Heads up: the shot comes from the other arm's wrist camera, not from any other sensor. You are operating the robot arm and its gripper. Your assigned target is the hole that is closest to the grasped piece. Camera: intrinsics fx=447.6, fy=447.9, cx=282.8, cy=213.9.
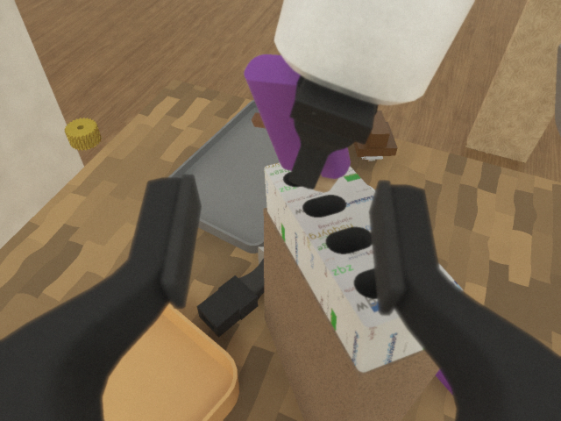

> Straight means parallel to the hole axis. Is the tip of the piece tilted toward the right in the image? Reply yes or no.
yes
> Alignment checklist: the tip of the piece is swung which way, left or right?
right
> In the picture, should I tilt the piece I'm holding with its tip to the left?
Yes
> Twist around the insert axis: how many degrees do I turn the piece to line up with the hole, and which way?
46.7°, counterclockwise
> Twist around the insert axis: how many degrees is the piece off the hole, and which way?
46.7°, clockwise
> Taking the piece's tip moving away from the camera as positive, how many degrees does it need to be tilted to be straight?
-18.3°
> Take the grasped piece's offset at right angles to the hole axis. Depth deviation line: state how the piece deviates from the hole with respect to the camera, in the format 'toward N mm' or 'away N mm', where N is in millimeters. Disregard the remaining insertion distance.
away 3 mm
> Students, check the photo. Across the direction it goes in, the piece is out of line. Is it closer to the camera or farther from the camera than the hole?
Farther
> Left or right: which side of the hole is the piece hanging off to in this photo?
left
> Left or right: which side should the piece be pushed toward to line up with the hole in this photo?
right
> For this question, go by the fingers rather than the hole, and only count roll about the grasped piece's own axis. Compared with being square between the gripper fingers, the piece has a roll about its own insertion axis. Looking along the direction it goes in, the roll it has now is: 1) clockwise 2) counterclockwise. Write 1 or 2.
1
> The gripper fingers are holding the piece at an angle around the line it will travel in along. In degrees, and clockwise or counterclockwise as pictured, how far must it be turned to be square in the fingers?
13.7 degrees, counterclockwise
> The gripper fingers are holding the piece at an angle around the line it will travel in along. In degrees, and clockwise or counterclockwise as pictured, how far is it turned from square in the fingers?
13.7 degrees, clockwise
